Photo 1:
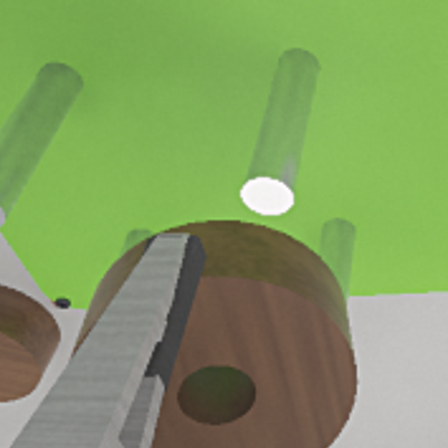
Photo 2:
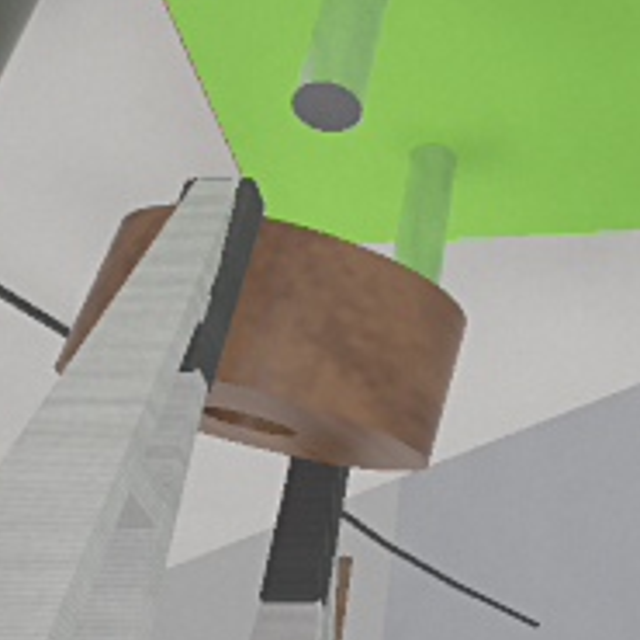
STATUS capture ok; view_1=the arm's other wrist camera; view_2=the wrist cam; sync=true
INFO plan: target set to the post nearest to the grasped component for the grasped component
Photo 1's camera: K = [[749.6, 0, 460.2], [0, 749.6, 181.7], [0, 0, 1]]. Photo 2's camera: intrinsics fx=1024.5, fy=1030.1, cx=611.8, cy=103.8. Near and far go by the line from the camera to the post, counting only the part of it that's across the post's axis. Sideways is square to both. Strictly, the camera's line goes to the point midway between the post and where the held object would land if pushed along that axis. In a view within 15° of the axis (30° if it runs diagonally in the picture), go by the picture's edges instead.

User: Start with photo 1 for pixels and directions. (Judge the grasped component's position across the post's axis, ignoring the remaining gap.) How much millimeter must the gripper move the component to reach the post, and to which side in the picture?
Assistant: 2.2 mm to the right

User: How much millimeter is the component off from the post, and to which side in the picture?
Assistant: 2.2 mm to the left

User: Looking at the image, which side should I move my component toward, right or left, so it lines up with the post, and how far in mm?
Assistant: Right, 2.2 mm

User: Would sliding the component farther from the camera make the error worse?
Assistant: Yes

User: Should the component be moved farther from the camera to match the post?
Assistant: No

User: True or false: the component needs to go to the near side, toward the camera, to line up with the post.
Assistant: True

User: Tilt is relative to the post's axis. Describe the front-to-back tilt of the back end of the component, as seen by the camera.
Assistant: Leaning toward the camera

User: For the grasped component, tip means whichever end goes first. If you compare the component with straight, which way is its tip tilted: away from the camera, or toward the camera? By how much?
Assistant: Away from the camera, 20 degrees

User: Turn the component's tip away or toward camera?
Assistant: toward

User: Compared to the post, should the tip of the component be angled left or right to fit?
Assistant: Right.

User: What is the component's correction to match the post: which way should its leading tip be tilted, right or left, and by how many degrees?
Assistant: Right, 6 degrees
